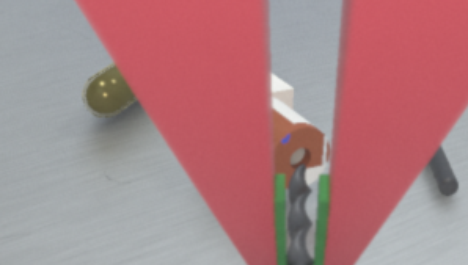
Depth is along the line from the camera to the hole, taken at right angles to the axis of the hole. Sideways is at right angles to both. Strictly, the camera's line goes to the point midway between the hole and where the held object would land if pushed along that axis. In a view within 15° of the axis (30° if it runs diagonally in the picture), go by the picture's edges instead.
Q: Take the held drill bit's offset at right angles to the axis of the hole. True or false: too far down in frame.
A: True
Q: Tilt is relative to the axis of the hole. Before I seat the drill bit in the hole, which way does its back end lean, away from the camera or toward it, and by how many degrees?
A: Toward the camera, by 22 degrees.
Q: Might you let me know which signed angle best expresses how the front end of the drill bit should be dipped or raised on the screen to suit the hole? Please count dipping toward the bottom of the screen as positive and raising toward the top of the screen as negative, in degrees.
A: +21°
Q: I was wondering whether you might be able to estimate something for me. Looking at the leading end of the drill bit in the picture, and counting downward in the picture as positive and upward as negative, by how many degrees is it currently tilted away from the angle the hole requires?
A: -21°
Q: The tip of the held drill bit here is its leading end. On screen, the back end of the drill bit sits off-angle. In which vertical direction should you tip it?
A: Up
